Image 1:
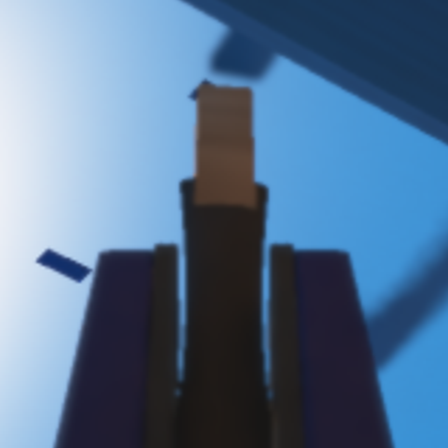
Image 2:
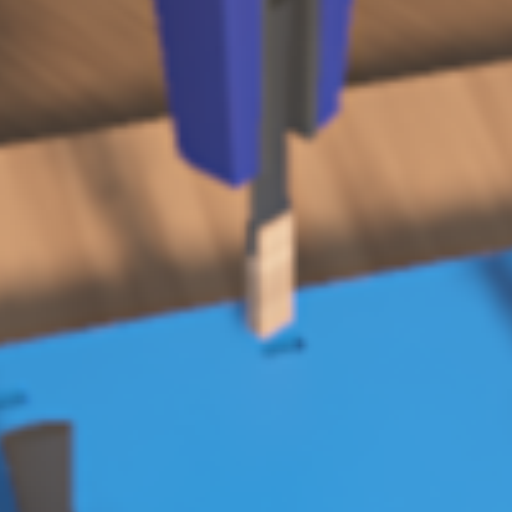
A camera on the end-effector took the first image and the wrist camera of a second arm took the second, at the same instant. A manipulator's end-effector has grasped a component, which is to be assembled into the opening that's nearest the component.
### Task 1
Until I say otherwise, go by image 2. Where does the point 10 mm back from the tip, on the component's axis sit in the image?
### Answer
(269, 250)
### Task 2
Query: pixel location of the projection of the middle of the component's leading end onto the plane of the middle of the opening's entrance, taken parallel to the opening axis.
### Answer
(269, 333)
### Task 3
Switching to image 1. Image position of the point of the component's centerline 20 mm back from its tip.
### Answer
(224, 271)
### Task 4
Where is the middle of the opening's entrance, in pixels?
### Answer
(220, 101)
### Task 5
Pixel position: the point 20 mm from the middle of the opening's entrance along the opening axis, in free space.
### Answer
(200, 295)
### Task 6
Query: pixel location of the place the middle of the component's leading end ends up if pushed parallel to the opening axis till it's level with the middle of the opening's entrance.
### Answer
(225, 84)
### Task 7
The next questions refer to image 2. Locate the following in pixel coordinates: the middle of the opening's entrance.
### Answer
(280, 344)
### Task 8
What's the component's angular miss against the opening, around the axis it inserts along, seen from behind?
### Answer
28 degrees counterclockwise
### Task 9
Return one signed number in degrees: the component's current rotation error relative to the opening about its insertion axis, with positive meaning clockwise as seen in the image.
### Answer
-28
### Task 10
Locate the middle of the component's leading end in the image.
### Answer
(270, 325)
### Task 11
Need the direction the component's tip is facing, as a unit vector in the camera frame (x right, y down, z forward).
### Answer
[-0.01, 0.63, 0.77]
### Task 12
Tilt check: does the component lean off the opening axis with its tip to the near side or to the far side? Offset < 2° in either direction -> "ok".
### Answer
Near side
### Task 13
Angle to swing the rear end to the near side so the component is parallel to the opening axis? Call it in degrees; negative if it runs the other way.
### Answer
7
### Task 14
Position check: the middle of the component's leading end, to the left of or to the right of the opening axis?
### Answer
Left
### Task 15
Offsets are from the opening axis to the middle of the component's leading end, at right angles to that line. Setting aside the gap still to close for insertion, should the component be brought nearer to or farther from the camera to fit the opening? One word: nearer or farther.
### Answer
nearer
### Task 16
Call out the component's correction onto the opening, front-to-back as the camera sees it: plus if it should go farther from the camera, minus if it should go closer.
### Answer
-1 mm
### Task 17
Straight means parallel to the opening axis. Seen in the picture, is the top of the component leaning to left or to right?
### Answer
left
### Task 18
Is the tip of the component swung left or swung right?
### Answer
It's swung right.
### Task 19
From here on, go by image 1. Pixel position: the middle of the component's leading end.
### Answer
(224, 95)
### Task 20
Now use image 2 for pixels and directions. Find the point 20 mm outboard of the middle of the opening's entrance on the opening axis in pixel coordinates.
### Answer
(288, 207)
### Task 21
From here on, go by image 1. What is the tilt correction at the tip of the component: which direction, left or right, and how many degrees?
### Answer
Right, 3°
